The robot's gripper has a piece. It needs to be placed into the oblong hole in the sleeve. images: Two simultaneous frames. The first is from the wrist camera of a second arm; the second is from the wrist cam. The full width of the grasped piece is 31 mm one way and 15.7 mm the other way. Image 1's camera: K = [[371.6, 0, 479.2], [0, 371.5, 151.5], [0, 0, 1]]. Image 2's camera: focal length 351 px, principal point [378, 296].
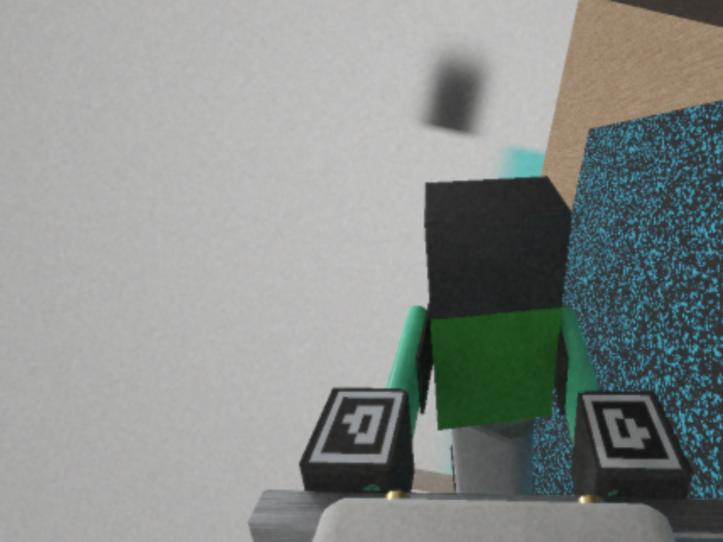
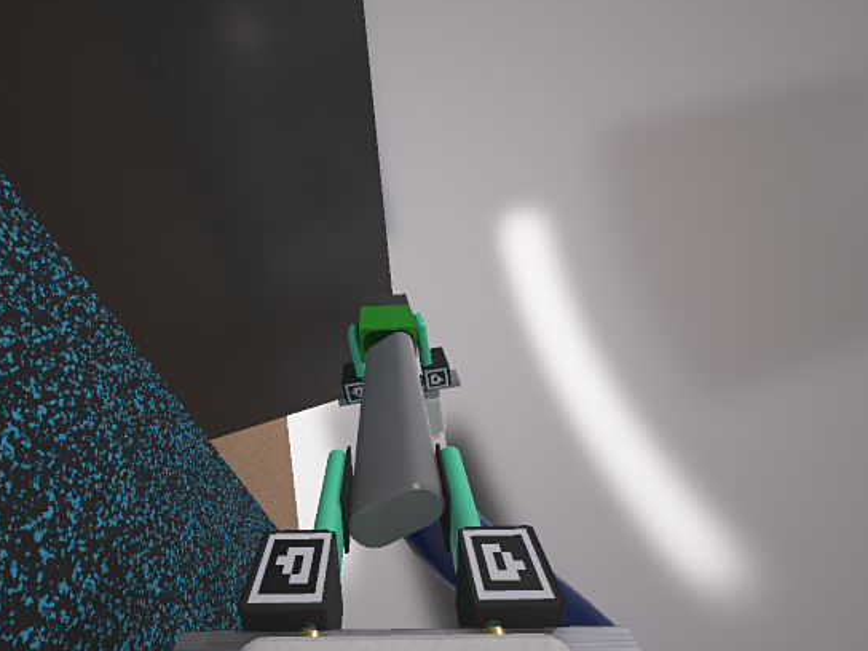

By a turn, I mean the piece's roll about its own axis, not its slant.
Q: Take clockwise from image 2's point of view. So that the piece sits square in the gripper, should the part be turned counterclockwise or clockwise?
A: clockwise
